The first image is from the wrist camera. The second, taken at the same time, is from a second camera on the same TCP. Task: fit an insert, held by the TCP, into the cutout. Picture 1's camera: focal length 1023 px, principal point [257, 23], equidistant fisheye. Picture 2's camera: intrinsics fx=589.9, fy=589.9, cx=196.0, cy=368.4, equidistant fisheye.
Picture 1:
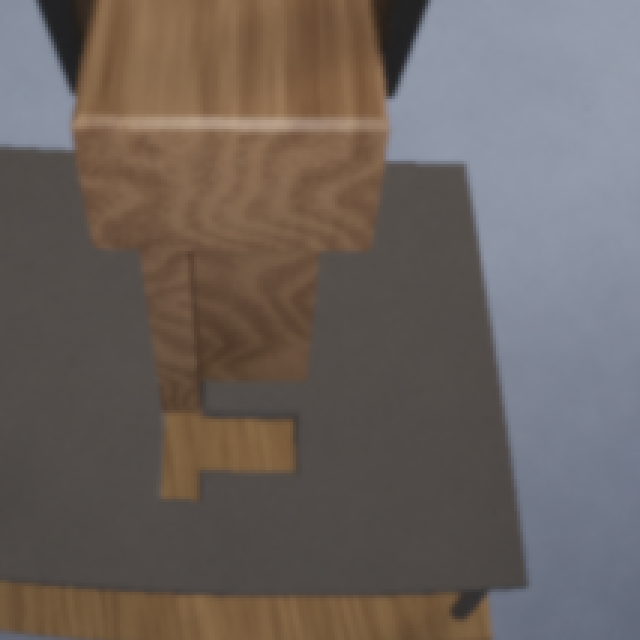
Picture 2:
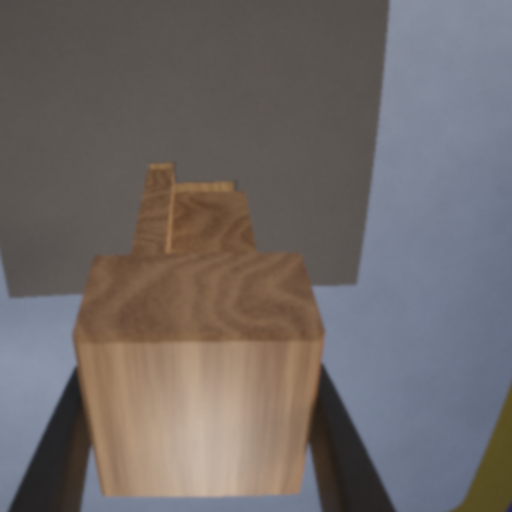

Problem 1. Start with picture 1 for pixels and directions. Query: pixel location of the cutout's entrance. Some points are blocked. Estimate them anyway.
[229, 440]

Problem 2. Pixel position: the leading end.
[235, 352]

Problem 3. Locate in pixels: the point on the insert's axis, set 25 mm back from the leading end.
[235, 283]

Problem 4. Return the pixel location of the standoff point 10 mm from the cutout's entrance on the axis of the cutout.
[231, 420]

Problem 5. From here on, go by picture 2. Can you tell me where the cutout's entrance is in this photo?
[192, 202]

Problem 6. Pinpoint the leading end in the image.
[197, 211]

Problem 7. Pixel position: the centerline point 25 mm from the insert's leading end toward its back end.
[197, 251]

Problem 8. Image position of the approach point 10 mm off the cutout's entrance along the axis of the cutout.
[194, 214]

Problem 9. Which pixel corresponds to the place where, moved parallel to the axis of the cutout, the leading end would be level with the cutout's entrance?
[193, 181]

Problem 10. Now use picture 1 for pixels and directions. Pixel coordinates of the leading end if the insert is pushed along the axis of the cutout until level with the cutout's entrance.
[231, 409]

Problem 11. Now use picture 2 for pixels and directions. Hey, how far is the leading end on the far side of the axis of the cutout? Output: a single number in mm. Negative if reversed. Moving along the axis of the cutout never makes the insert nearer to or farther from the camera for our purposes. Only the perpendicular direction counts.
-7.6

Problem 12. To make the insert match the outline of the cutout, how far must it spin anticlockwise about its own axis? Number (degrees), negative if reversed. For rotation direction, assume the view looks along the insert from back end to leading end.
0

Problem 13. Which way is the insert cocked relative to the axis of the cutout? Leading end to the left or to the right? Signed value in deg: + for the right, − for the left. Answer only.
+3

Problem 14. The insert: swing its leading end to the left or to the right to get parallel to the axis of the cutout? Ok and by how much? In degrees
3° left

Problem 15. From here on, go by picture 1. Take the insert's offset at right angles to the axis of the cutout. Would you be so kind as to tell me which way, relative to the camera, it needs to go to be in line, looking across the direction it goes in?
Toward the camera
